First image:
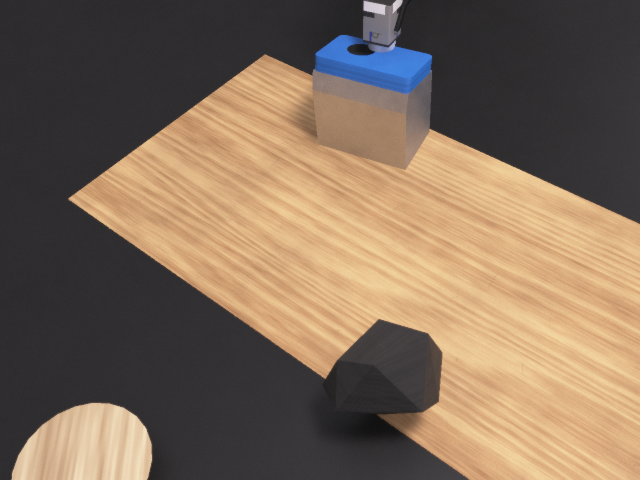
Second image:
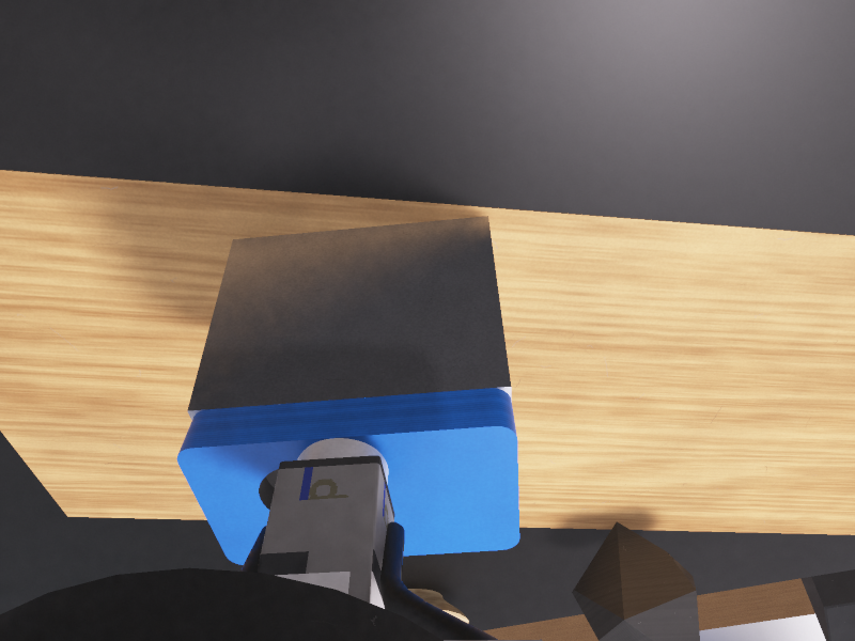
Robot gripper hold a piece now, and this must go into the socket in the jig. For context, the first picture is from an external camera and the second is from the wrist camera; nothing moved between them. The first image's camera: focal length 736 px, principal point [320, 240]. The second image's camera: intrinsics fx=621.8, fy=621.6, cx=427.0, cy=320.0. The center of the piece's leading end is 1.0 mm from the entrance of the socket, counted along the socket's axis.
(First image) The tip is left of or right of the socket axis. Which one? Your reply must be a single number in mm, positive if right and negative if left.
14.0
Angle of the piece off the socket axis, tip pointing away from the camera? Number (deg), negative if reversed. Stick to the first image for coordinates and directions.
4
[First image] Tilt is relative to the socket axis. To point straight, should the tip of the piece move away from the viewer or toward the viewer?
toward
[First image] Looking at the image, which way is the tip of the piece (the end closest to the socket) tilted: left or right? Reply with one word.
right
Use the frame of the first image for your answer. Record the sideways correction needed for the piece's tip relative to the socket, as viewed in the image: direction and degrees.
Left, 2°
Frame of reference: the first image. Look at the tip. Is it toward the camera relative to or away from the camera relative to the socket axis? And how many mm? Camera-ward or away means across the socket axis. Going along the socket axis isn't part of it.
5.3 mm away
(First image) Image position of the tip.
[381, 46]
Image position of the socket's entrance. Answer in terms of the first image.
[361, 49]
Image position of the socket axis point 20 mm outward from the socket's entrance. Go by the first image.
[363, 22]
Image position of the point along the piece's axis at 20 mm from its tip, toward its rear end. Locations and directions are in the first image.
[382, 19]
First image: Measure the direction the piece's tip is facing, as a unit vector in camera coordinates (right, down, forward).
[0.02, 0.75, 0.66]
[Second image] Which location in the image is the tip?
[342, 465]
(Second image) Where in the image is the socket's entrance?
[304, 495]
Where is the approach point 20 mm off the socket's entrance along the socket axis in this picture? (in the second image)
[288, 578]
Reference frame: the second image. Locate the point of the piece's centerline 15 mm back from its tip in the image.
[335, 529]
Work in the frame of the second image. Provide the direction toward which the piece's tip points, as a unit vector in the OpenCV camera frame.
[0.00, -0.66, 0.75]
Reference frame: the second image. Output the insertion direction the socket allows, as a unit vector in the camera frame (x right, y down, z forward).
[0.00, -0.60, 0.80]
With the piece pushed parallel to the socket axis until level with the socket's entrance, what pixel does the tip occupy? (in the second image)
[343, 461]
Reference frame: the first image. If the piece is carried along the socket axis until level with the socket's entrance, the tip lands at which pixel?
[381, 47]
